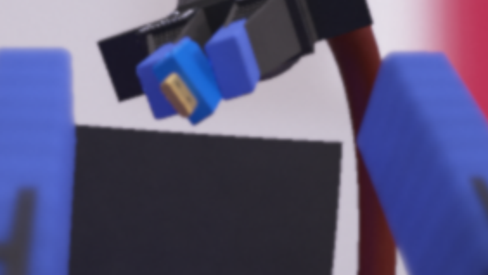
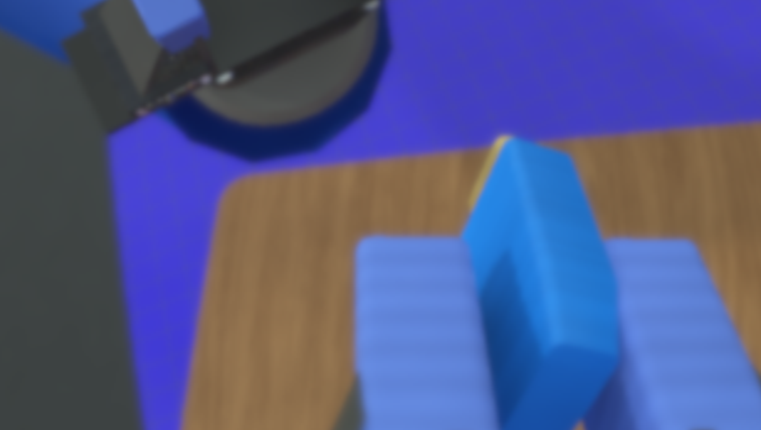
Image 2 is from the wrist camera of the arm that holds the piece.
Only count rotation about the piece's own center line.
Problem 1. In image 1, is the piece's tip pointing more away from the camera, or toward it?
toward
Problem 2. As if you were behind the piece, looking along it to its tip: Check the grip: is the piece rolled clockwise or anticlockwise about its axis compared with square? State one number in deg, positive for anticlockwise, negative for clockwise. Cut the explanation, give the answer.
-17
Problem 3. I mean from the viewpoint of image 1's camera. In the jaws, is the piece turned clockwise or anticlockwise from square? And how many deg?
17° anticlockwise
